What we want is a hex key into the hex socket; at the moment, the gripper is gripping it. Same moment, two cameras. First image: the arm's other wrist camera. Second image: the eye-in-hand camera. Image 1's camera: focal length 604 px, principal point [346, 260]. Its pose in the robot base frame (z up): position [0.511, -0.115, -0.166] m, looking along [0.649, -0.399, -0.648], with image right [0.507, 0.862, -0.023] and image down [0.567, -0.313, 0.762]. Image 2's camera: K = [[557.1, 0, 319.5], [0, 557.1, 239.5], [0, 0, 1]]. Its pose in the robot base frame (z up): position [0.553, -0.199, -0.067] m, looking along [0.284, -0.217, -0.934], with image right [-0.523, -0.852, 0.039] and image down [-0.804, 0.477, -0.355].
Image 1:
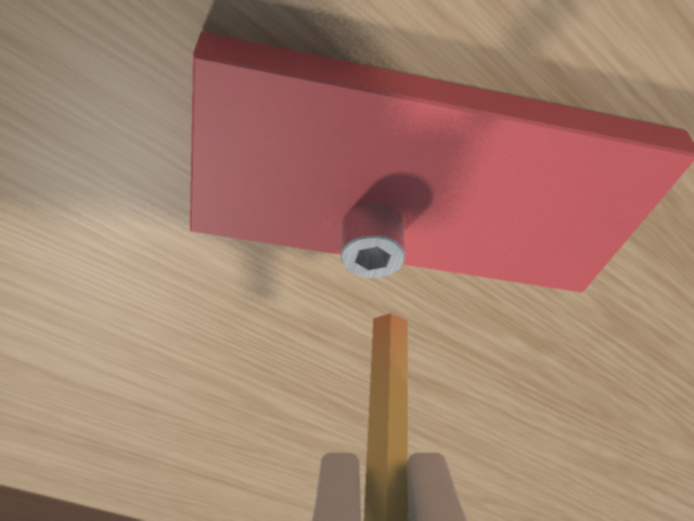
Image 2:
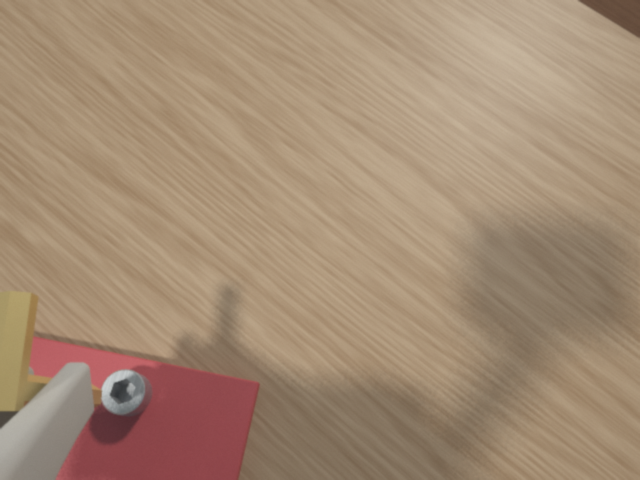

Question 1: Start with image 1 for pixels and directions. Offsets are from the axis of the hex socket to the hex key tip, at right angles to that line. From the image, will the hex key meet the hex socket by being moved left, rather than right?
Yes
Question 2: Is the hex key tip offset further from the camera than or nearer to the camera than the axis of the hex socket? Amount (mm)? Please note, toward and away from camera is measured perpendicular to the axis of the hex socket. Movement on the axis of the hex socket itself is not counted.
nearer, 3.3 mm
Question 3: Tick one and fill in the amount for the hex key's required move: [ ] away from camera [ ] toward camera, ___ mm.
Away from camera, 3.3 mm
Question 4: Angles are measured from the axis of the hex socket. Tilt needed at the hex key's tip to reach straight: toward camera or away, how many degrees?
Toward, 4°
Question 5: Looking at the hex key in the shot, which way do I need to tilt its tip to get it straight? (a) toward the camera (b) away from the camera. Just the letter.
a
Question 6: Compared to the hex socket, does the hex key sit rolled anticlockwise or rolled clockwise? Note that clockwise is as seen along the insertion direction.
anticlockwise
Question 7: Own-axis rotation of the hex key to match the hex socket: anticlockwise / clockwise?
clockwise
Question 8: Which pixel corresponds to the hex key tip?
[389, 323]
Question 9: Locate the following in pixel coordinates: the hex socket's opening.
[372, 258]
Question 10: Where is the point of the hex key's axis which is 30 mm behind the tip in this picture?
[386, 477]
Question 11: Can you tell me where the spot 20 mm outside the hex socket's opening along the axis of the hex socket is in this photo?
[373, 338]
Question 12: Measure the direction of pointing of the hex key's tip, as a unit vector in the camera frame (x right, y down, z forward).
[0.07, -0.72, 0.69]
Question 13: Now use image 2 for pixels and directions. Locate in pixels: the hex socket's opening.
[122, 391]
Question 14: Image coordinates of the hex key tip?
[90, 397]
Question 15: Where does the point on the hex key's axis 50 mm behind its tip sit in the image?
[11, 391]
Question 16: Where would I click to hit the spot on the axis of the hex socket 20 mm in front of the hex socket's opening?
[101, 384]
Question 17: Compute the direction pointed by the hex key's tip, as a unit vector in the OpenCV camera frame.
[-0.08, 0.29, 0.95]
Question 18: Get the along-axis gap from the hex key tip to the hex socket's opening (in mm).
18.9 mm
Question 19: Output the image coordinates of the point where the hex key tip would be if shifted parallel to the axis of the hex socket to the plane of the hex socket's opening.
[111, 403]
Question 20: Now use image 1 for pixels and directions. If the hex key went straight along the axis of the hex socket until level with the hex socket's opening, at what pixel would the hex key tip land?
[387, 248]
